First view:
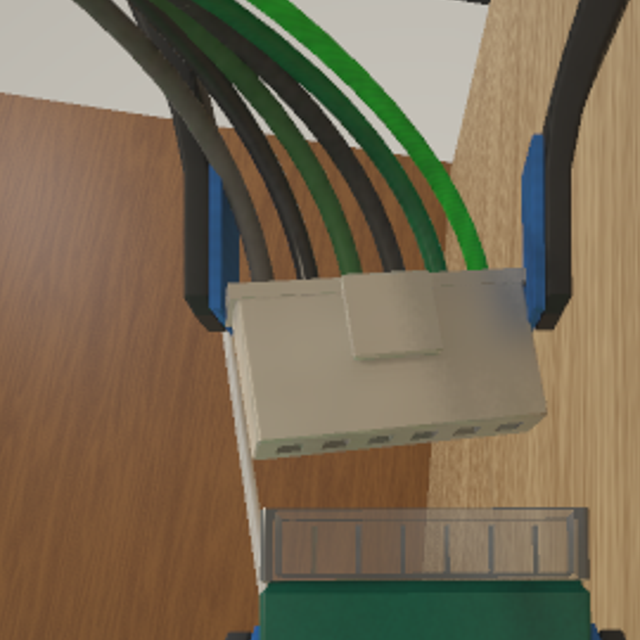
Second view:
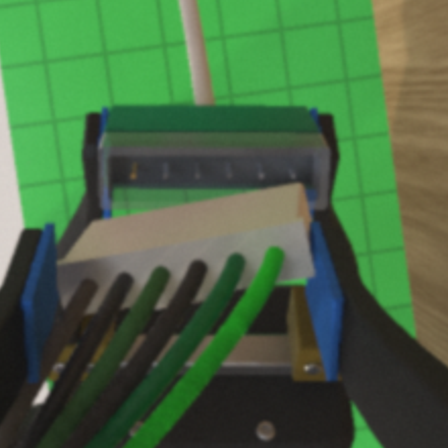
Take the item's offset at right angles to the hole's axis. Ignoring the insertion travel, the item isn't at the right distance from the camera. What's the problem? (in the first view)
It's too close to the camera.
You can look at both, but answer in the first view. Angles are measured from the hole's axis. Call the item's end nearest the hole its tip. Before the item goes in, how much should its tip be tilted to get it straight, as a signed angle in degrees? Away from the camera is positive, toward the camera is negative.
+2.4°
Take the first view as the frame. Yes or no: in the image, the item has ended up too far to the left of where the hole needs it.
Yes
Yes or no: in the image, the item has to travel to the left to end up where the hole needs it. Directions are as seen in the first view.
No
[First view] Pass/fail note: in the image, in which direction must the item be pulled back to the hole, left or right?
Right
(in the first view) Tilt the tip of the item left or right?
Left
